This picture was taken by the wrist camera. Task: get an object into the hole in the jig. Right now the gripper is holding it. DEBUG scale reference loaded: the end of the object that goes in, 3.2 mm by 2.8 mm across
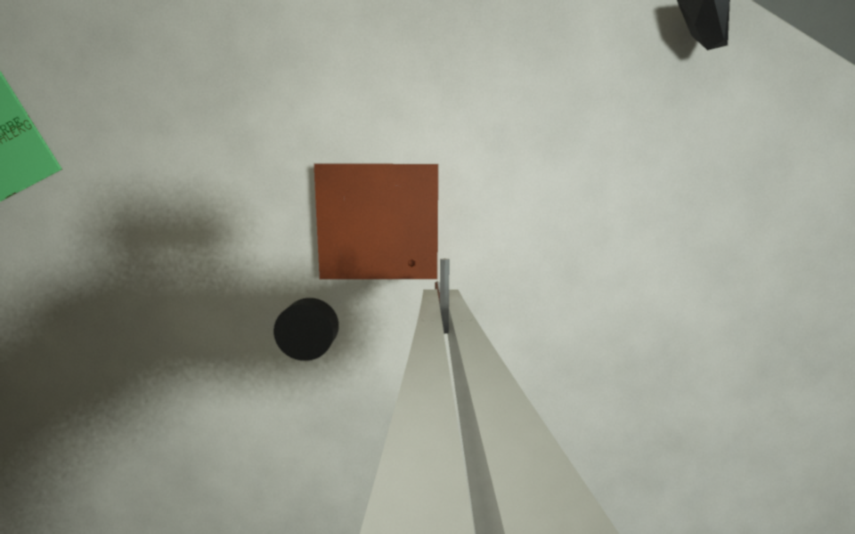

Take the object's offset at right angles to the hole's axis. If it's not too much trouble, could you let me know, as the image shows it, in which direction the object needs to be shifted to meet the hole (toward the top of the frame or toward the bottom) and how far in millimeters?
Toward the top of the frame, 5 mm

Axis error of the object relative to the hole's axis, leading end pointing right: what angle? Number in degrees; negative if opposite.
0.0

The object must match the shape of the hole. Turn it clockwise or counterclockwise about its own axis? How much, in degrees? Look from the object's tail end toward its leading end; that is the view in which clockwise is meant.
Can't tell exactly from this view: somewhere between 20.0° clockwise and 20.0° counterclockwise. A closer look or another angle would help.

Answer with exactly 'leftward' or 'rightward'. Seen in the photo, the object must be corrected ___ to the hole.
leftward

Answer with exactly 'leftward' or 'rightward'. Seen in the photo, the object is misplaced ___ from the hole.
rightward

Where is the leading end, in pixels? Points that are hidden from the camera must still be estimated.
(437, 284)

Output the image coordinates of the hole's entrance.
(411, 263)

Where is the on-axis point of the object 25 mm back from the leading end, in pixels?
(439, 297)

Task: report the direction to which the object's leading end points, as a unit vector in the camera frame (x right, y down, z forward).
[-0.01, -0.17, 0.98]

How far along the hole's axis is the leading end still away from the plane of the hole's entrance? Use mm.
Can't tell exactly when looking along the axis: roughly 23 to 44 mm. A side view would settle it.

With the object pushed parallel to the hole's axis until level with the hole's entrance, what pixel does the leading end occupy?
(435, 272)

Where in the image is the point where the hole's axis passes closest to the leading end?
(409, 273)

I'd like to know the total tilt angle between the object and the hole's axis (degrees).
0.4
